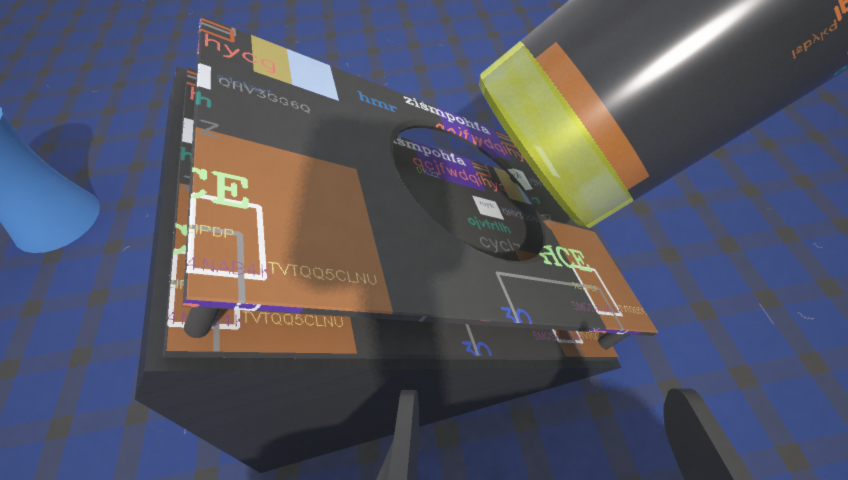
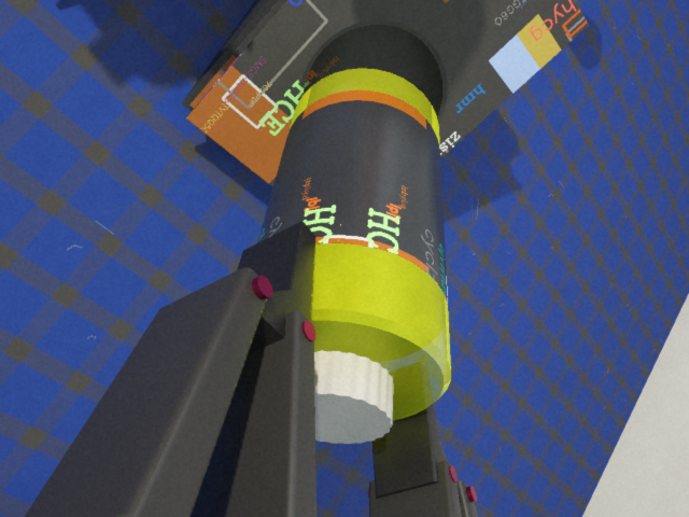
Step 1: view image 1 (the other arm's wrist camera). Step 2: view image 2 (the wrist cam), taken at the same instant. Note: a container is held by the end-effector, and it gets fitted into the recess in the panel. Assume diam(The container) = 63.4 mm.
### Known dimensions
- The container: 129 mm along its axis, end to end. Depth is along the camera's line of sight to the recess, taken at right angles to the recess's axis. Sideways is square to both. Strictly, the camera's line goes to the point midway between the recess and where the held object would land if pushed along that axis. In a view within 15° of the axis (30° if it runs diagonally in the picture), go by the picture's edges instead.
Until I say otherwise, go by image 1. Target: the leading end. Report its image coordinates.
[531, 154]
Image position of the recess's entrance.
[475, 185]
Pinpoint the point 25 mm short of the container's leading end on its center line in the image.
[596, 107]
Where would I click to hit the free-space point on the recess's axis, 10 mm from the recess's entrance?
[492, 164]
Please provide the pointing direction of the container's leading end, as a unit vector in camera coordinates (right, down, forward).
[-0.76, 0.54, 0.36]
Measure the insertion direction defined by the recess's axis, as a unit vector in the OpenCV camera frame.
[-0.52, 0.62, 0.59]
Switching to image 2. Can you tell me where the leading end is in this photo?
[364, 134]
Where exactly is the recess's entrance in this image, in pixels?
[374, 102]
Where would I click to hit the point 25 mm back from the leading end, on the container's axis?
[360, 171]
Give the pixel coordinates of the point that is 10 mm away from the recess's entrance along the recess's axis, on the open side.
[378, 109]
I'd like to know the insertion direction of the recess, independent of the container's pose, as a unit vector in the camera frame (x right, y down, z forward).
[-0.16, -0.57, 0.81]
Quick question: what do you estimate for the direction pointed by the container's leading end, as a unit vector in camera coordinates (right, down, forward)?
[0.09, -0.75, 0.65]
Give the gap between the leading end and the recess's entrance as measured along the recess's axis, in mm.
18.8 mm
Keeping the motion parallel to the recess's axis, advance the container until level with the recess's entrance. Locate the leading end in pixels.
[357, 119]
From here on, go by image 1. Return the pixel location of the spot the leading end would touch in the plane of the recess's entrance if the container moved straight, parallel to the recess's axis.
[498, 191]
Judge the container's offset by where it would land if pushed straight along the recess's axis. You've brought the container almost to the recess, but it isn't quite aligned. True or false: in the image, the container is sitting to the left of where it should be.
False
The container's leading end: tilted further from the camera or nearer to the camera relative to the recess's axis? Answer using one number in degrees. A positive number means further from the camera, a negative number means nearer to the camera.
-15
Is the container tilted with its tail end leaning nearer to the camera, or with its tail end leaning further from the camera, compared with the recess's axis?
Further
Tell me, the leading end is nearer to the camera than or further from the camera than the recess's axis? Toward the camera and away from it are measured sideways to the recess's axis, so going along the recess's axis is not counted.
Further
